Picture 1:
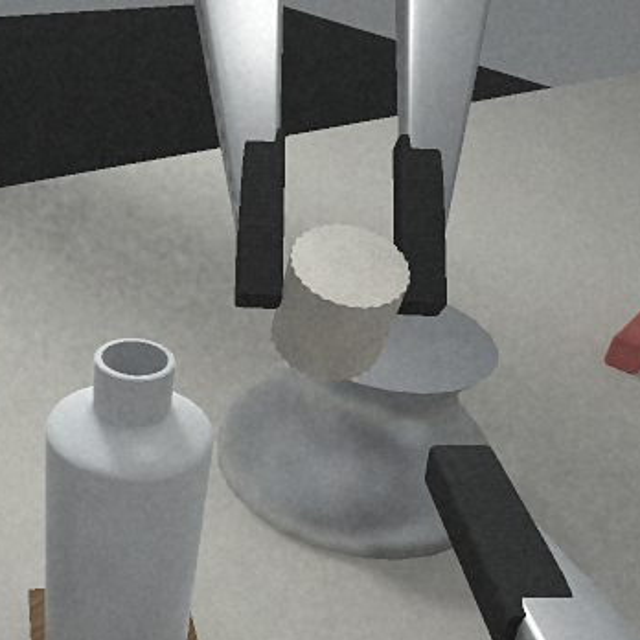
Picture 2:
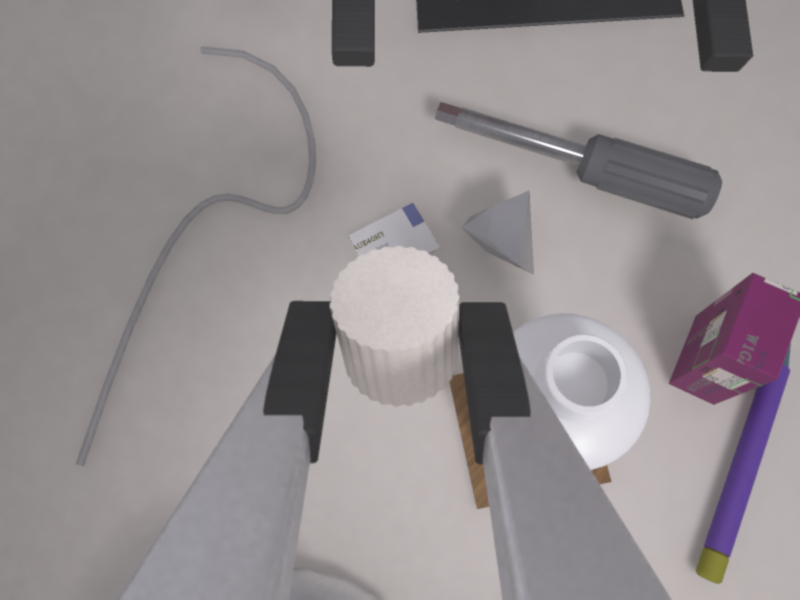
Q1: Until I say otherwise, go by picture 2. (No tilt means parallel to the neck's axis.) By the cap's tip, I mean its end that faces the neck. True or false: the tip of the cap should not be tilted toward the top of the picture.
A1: False

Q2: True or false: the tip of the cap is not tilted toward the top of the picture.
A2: True

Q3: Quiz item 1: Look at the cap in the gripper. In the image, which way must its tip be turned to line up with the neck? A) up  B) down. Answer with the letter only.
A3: A

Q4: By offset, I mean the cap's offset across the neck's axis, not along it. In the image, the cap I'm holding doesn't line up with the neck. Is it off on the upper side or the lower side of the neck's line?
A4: upper

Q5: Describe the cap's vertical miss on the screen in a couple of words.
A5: Too far up

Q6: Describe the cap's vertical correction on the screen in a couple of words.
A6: Move it down

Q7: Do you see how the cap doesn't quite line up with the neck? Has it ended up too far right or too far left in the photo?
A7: It's ended up too far left.
